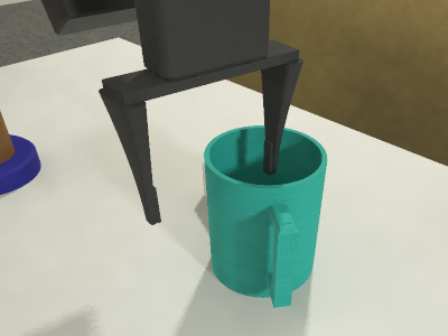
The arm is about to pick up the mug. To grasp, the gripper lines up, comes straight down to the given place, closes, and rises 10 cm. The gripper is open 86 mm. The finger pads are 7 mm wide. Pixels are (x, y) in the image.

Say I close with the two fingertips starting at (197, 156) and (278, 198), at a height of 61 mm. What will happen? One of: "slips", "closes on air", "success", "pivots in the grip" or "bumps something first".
success
